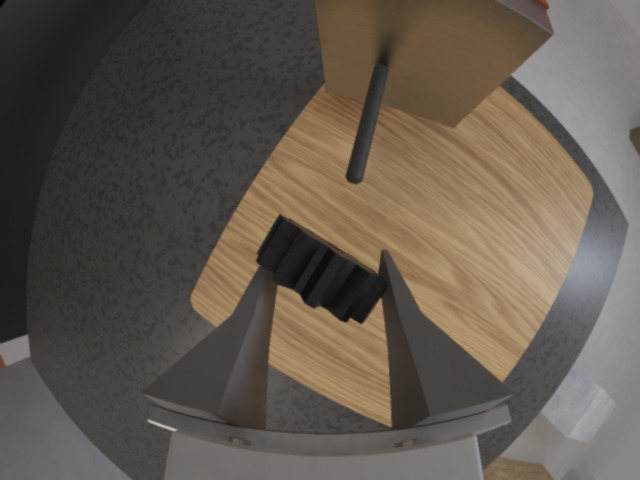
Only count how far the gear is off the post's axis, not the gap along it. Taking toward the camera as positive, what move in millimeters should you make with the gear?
-7 mm

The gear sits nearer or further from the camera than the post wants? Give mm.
Nearer, 7 mm.

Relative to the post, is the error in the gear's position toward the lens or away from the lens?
Toward the lens

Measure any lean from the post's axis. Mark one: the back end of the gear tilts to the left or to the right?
left

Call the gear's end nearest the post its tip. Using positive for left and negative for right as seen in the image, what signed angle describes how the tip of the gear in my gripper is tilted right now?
-17.1°

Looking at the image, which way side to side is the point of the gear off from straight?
Right
